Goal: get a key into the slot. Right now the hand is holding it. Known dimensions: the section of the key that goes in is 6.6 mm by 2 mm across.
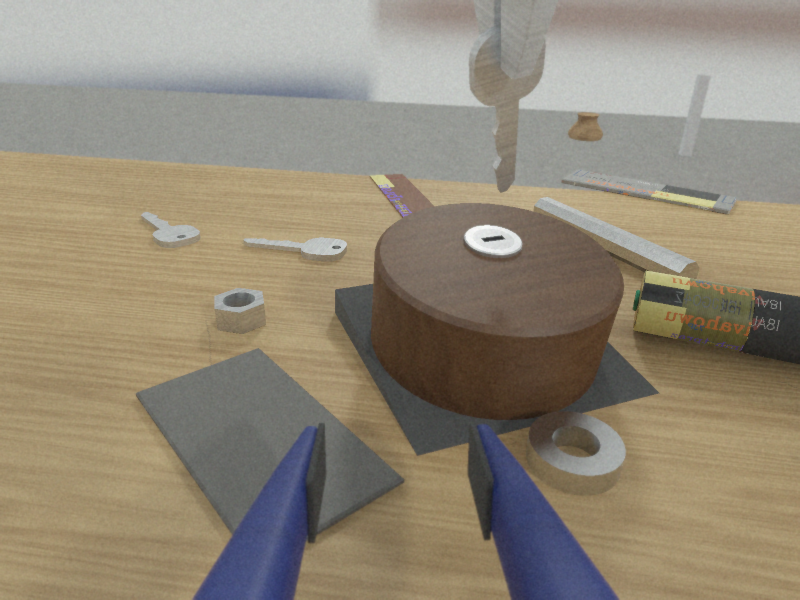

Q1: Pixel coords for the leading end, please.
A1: [502, 190]

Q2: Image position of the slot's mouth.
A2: [493, 238]

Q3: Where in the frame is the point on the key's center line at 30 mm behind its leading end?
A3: [505, 93]

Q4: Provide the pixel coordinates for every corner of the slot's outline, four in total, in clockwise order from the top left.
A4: [480, 238], [501, 235], [506, 239], [484, 242]

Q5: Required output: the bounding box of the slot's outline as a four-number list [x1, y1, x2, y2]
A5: [480, 235, 506, 242]

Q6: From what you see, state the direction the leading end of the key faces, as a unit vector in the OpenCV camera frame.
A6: [0.09, 0.67, 0.74]

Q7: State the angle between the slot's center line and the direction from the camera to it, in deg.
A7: 62 degrees

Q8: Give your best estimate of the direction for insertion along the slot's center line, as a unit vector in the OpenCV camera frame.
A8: [-0.07, 0.82, 0.57]

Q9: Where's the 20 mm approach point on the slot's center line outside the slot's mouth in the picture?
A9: [504, 176]

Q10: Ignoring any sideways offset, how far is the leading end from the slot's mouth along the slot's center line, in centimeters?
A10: 1.60 cm

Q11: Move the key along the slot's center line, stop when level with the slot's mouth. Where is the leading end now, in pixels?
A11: [493, 239]

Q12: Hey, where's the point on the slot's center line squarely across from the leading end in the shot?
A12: [501, 189]

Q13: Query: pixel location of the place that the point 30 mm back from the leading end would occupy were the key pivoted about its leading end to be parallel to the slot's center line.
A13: [521, 81]

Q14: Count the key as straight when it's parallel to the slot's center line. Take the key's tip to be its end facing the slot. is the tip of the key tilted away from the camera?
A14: yes

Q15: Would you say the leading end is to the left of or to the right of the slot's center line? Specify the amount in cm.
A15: Right, 0.01 cm

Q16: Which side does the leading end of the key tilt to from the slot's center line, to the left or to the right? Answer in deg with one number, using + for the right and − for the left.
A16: 6

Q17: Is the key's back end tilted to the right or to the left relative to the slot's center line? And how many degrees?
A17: Left, 6 degrees

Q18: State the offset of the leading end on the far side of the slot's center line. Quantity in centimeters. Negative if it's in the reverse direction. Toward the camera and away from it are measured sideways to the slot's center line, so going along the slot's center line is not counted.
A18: -0.02

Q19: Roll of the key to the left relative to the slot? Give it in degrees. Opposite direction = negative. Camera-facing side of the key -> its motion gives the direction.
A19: 0

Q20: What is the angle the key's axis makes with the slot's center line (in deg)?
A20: 16 degrees
